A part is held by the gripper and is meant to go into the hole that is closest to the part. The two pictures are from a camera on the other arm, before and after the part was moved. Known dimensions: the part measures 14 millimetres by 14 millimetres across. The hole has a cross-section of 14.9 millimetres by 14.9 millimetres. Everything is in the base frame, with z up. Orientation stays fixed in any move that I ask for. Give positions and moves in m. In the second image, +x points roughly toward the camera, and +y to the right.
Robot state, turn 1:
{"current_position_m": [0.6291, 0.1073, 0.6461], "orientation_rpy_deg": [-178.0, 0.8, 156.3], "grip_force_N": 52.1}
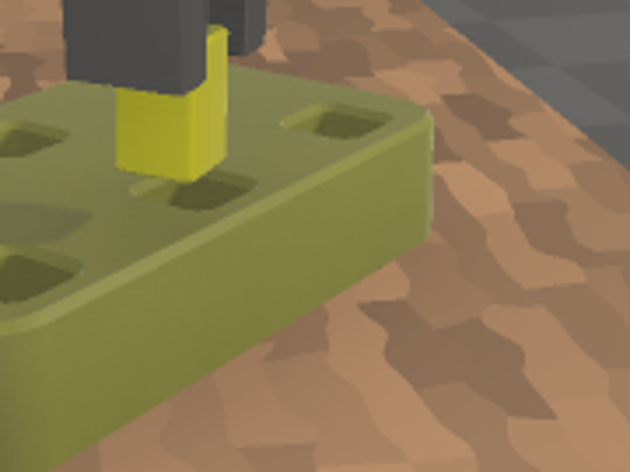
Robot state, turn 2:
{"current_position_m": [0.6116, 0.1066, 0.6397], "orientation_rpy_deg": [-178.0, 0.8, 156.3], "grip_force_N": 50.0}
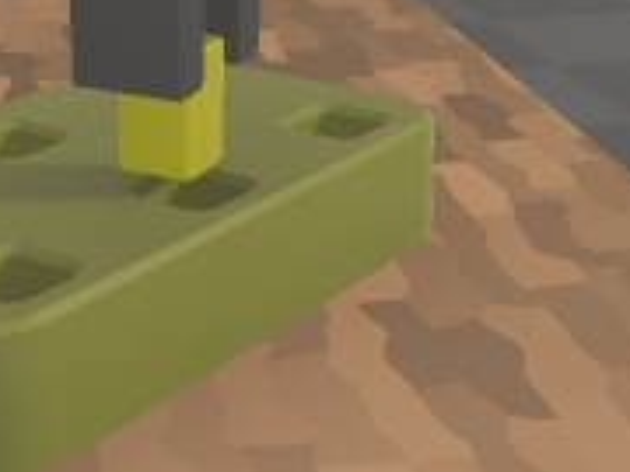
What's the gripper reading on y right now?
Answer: 0.1066 m
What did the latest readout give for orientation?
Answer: [-178.0, 0.8, 156.3]
